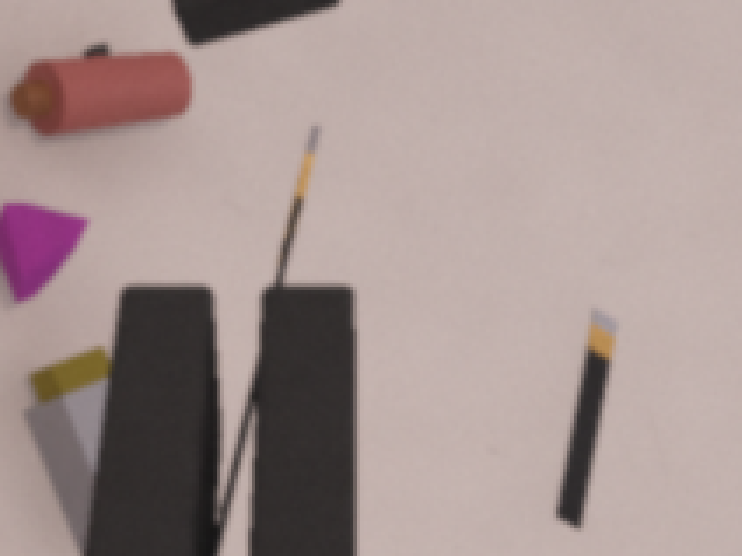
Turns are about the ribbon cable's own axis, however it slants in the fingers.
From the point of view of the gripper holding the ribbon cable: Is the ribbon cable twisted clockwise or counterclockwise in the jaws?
Clockwise
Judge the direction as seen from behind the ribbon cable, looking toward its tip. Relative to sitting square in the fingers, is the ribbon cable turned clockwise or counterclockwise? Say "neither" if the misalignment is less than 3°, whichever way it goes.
Clockwise
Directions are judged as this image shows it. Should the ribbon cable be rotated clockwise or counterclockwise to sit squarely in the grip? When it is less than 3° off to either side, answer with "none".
Counterclockwise
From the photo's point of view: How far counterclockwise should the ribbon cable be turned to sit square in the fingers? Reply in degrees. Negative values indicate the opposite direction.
+13
